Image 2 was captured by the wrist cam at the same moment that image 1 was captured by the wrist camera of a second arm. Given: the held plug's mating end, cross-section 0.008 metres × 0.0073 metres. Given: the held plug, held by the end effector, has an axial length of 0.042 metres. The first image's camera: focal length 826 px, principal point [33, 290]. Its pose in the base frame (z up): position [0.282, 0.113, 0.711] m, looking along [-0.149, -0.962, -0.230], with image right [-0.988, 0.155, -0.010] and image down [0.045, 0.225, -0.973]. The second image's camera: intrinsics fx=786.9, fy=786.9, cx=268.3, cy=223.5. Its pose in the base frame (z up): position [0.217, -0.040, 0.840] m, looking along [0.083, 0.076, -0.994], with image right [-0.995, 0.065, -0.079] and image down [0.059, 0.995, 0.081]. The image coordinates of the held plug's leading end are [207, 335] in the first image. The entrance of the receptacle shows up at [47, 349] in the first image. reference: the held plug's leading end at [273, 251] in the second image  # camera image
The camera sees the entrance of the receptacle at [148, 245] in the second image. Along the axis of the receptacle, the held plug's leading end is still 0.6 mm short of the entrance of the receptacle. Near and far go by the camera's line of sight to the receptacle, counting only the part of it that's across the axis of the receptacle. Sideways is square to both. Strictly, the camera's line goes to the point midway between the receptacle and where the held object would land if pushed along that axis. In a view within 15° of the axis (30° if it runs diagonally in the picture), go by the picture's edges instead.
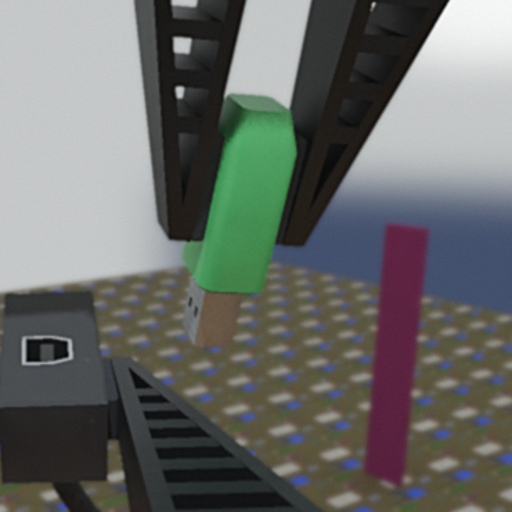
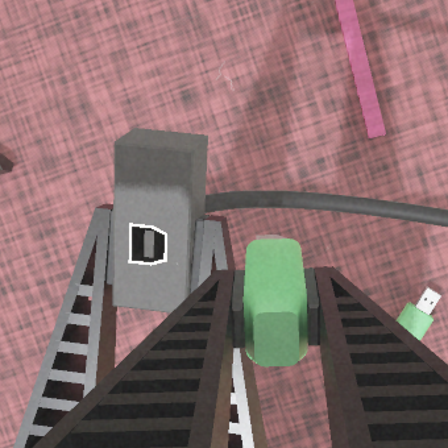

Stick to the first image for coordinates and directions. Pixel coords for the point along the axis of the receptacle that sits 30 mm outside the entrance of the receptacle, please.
[41, 188]
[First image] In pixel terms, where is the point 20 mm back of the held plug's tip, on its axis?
[229, 231]
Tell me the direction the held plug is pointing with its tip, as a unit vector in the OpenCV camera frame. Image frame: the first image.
[-0.09, 0.89, 0.45]
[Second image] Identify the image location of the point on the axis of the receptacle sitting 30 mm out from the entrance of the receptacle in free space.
[105, 298]
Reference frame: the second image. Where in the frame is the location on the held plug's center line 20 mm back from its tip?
[274, 288]
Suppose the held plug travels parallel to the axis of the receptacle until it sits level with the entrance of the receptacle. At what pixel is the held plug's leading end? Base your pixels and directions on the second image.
[274, 250]
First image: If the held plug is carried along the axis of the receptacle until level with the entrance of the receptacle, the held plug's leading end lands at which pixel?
[207, 338]
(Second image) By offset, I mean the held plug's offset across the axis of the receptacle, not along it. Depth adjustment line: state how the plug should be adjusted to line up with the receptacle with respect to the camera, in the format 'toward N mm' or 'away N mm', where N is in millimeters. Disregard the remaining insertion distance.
away 14.0 mm
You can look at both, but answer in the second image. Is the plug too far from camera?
No
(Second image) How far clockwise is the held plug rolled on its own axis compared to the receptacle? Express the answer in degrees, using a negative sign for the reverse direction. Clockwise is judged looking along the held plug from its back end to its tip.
-6
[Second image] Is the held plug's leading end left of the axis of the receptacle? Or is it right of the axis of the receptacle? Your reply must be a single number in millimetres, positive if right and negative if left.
+24.8
